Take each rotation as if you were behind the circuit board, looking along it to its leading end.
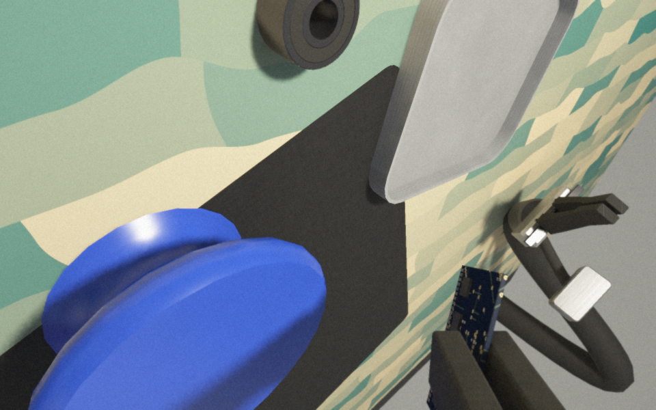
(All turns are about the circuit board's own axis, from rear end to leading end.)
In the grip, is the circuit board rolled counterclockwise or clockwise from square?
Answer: Clockwise
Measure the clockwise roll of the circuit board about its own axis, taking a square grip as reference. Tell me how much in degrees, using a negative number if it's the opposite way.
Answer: +16
